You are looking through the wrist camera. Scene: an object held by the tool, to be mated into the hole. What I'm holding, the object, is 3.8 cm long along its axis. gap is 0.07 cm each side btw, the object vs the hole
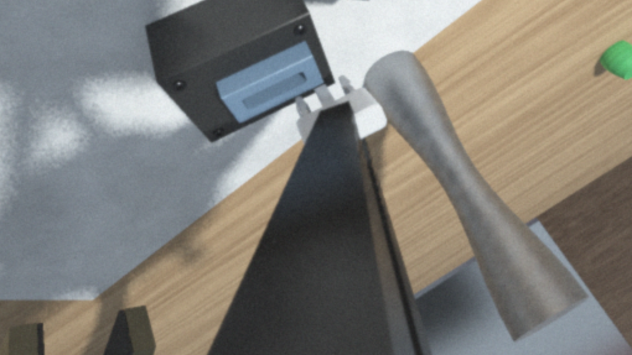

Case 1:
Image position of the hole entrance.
(275, 90)
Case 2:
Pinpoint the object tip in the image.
(322, 92)
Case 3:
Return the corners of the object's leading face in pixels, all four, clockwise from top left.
(294, 98), (343, 74), (349, 87), (301, 111)
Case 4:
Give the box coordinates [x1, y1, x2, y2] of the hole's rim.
[240, 70, 307, 110]
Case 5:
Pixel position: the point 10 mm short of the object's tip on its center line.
(327, 102)
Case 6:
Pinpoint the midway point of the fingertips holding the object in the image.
(344, 124)
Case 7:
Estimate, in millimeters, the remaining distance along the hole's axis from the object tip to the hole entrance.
1.9 mm
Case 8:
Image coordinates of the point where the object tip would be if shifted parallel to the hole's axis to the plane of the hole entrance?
(320, 89)
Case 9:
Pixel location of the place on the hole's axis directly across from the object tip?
(276, 94)
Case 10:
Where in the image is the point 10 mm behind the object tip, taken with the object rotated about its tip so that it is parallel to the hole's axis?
(331, 112)
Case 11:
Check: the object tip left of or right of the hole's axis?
Right
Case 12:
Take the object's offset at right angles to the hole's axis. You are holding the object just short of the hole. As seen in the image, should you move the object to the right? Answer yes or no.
No
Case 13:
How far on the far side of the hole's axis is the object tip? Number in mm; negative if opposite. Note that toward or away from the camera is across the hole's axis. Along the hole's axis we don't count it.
11.6
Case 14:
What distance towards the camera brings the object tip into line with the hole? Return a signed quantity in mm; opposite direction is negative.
11.6
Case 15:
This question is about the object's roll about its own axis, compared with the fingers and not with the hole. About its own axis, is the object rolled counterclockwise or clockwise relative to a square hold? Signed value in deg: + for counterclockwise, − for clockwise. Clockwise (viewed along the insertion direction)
0
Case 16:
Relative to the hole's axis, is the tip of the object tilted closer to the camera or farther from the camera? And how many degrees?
31° farther
